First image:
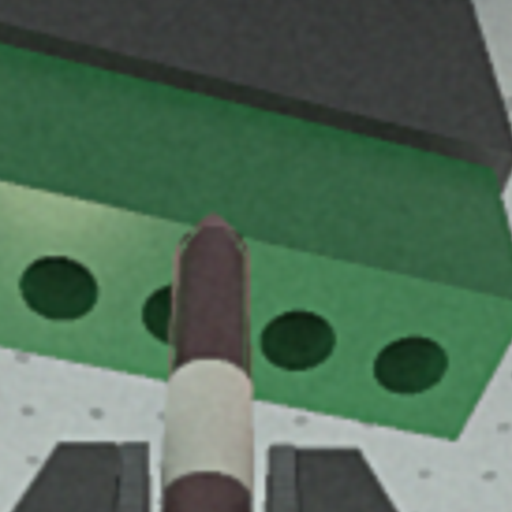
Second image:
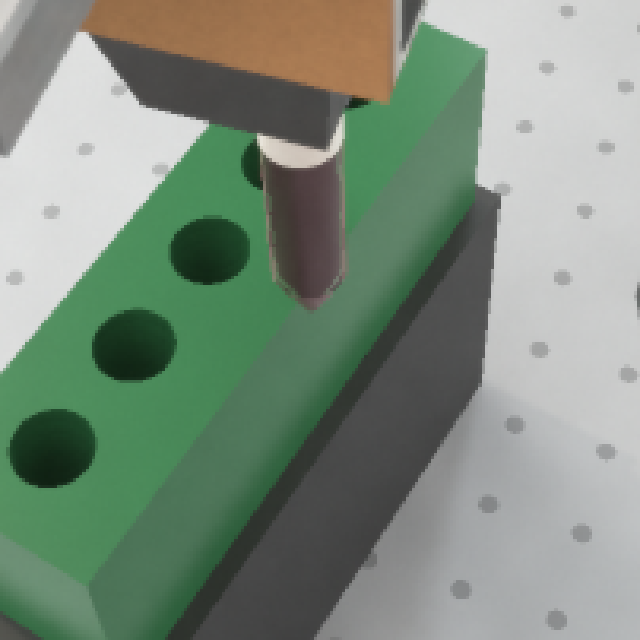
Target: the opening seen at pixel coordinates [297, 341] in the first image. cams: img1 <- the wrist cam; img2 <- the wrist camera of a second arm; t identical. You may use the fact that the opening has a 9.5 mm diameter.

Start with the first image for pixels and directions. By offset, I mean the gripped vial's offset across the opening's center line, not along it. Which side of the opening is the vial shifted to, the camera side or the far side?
The camera side, 17.8 mm.
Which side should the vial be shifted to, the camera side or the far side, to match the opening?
The far side, 17.8 mm.
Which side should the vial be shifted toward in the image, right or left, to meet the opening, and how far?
Right, 9.7 mm
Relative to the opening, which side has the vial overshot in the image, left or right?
Left
